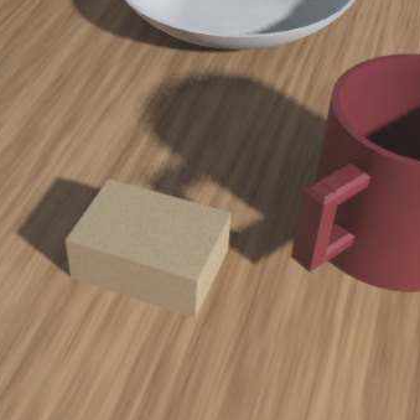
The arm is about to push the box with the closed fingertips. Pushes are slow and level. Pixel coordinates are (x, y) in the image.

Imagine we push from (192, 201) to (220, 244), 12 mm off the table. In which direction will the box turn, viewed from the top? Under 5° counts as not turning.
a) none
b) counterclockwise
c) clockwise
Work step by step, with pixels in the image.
In the image, it goes mostly down.
The center of mass is at (150, 245).
The push's line passes right of the center of mass.
Pushing down, right of the center of mass, turns it clockwise.
Answer: c
